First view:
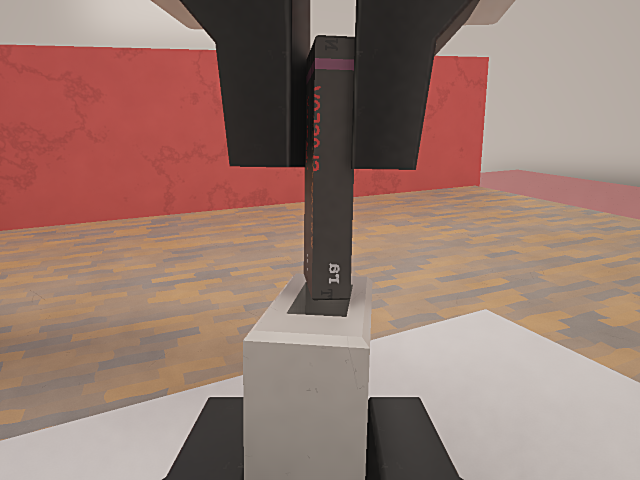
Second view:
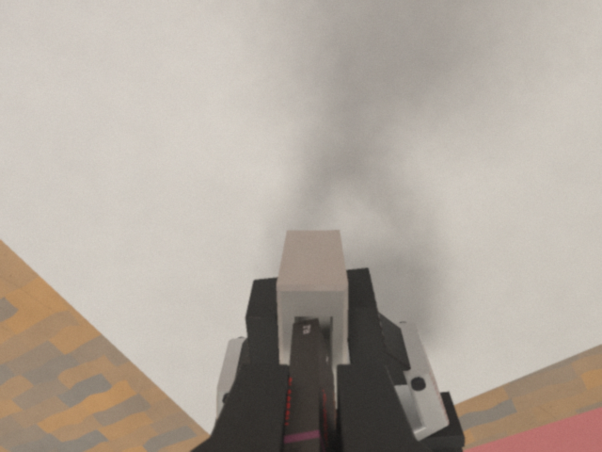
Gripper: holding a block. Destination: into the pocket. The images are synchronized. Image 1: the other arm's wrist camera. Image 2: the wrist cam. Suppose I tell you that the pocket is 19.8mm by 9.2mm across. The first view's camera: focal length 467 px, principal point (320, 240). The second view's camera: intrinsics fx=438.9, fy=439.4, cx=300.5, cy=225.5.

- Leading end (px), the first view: (324, 286)
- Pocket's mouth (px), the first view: (323, 297)
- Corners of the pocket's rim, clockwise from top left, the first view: (305, 282), (353, 284), (346, 317), (286, 313)
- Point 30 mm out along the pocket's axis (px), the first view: (327, 118)
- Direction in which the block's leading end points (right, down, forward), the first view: [-0.02, 0.99, 0.17]
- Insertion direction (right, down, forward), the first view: [-0.02, 0.99, 0.16]
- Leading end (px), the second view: (313, 348)
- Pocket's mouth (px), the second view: (314, 351)
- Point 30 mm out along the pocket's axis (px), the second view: (313, 448)
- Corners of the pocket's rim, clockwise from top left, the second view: (294, 316), (332, 316), (332, 385), (296, 384)
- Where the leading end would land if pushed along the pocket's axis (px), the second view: (313, 345)
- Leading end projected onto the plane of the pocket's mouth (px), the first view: (324, 294)
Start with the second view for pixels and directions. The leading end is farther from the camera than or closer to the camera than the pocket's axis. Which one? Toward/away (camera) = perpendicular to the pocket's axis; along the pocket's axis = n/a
Closer
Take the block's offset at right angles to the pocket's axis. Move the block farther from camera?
Yes
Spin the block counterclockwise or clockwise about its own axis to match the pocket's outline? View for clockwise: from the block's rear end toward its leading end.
Clockwise
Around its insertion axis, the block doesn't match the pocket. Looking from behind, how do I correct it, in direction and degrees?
Clockwise by 13°
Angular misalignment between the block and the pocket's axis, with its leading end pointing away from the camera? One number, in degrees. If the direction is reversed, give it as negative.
-1
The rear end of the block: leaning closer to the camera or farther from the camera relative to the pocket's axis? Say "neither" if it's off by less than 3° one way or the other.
neither
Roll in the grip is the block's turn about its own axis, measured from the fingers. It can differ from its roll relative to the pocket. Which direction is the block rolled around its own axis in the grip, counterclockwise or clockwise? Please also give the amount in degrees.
Counterclockwise, 13°
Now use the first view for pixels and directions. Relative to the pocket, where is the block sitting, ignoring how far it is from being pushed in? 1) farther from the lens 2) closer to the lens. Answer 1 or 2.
1
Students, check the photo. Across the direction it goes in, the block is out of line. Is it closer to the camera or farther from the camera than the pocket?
Farther
